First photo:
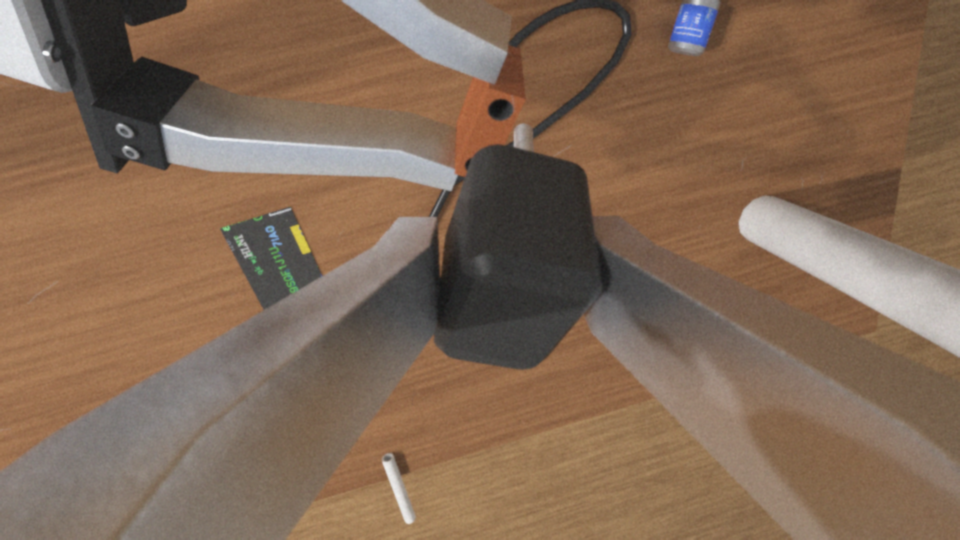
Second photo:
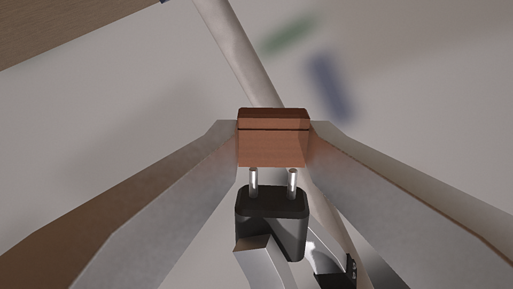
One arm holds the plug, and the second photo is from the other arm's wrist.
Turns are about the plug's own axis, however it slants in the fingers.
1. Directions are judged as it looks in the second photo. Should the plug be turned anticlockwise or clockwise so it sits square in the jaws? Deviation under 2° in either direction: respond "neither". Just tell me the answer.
clockwise

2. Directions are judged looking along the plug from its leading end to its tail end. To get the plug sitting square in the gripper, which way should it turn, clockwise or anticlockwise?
clockwise

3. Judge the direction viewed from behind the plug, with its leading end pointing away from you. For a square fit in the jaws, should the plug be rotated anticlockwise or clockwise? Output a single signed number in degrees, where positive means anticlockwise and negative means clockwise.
16
